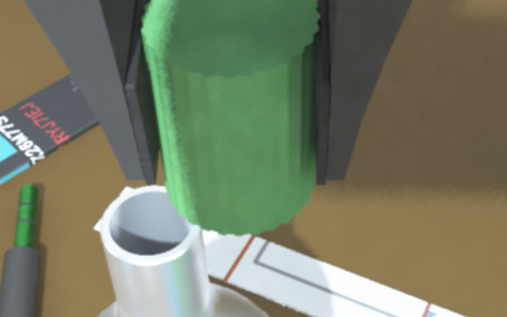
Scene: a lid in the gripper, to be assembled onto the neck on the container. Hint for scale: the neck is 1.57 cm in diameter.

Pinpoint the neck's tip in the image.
(150,222)
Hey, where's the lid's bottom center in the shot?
(240,177)
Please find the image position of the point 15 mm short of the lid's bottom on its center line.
(235,103)
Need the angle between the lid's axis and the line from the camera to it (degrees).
42
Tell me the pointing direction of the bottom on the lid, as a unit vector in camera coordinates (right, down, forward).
[0.00, 0.66, 0.75]
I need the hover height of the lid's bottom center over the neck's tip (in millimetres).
10.4
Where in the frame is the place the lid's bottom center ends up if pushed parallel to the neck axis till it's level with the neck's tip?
(243,222)
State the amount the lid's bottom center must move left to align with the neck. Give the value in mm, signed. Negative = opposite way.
14.1
